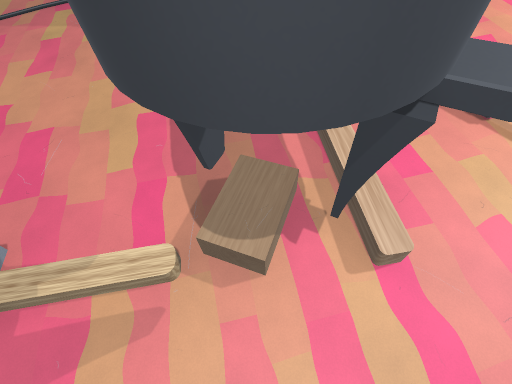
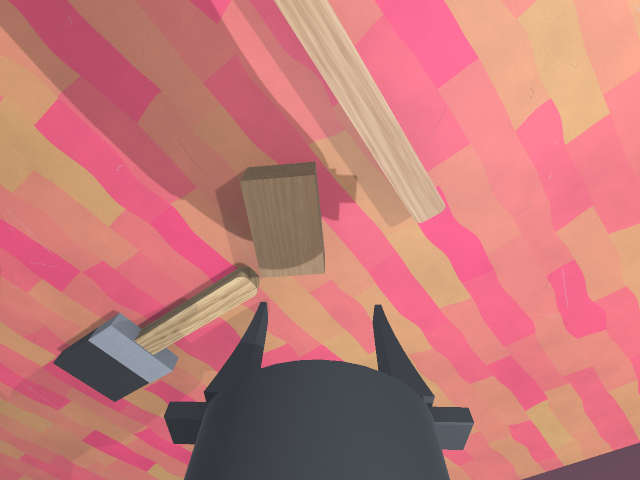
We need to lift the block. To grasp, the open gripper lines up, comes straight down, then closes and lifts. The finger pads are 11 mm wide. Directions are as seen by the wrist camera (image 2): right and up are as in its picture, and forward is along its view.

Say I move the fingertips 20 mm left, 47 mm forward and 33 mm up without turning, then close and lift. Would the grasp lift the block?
Yes.
